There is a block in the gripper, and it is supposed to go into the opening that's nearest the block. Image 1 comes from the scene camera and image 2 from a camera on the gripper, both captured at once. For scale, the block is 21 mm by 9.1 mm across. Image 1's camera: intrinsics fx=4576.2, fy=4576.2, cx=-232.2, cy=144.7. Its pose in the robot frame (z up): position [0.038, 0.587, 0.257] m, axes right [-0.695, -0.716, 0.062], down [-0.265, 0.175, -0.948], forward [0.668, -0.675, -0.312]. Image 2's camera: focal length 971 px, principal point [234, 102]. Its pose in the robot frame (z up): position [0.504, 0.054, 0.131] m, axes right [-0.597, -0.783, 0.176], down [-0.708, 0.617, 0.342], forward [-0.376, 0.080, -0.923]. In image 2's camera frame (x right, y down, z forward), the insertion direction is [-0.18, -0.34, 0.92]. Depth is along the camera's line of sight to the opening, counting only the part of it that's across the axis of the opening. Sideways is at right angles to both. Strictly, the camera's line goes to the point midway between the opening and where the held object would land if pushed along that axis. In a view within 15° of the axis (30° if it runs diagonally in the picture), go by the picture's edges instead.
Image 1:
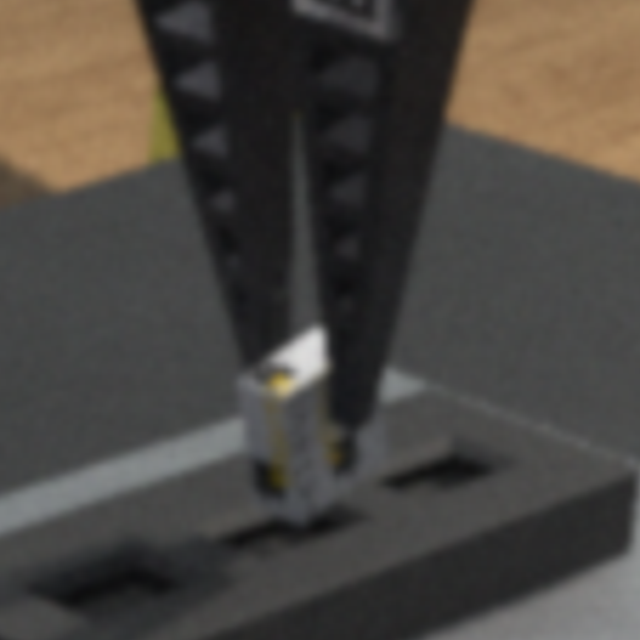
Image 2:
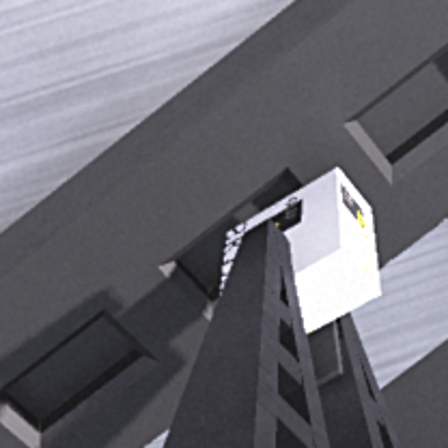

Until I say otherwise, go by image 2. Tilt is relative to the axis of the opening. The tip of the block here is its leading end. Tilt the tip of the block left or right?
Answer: Left

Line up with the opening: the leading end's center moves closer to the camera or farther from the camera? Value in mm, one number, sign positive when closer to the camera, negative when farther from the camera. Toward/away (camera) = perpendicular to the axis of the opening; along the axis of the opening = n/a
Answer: -2.9

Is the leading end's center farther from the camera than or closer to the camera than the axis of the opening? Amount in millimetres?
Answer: 2.9 mm closer

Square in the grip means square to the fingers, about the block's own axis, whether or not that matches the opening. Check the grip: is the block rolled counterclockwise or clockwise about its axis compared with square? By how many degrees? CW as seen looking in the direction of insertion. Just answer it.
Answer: 1° counterclockwise

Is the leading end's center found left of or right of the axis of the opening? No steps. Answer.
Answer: right

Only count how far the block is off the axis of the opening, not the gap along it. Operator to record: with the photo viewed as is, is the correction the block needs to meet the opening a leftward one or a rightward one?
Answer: Leftward
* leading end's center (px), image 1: [322, 486]
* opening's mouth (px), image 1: [282, 522]
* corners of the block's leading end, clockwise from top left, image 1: [258, 509], [343, 449], [385, 463], [300, 524]
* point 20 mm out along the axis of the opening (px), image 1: [295, 398]
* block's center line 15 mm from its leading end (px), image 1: [311, 400]
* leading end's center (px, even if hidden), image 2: [298, 219]
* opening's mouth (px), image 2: [249, 246]
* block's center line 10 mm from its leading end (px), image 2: [297, 256]
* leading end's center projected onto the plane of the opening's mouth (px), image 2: [293, 209]
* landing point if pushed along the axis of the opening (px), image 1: [320, 507]

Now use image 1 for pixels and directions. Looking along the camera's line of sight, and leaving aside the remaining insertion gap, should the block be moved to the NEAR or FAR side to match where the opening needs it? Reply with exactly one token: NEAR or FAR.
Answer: NEAR

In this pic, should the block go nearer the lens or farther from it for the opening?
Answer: Nearer
